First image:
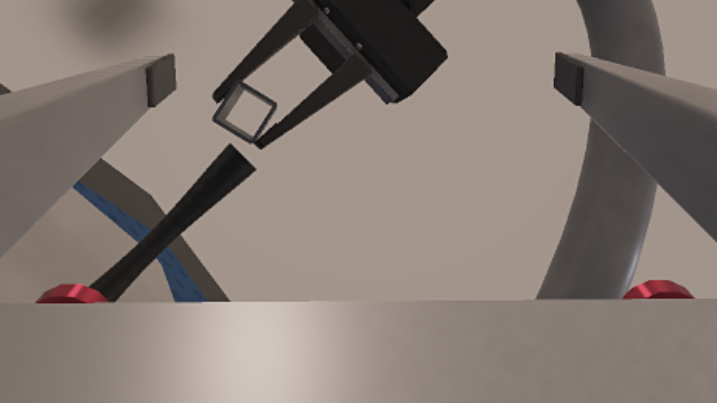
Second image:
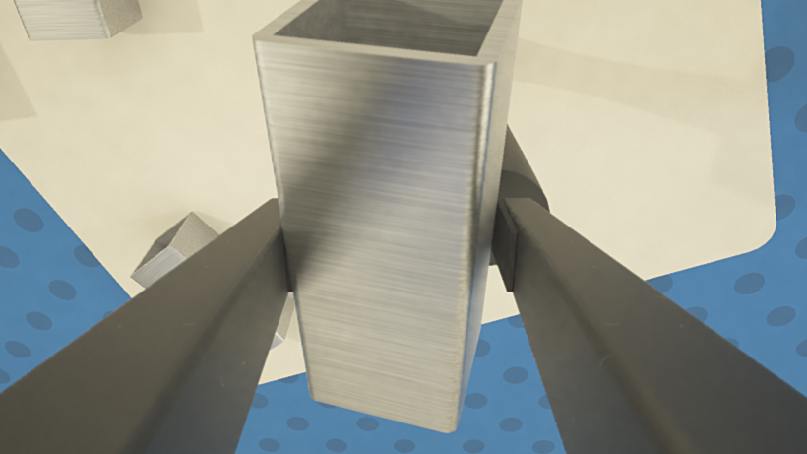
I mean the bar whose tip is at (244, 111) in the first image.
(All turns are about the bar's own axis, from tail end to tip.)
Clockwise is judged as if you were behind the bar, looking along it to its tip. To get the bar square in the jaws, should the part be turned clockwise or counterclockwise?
Counterclockwise

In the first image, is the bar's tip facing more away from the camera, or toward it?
Toward

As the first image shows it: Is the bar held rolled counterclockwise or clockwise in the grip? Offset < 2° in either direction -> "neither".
Counterclockwise

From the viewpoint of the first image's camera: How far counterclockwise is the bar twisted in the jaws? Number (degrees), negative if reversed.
16
